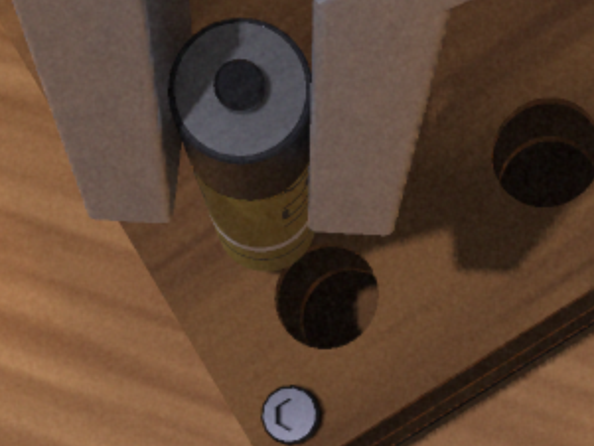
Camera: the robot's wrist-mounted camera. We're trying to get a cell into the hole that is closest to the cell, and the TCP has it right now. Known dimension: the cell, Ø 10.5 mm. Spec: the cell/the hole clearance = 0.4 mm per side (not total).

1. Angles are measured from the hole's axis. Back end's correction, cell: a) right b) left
b

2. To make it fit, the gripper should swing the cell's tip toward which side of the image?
Right

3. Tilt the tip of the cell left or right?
Right

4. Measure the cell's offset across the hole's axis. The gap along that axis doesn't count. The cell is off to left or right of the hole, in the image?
Left

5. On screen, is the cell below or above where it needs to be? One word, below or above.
above
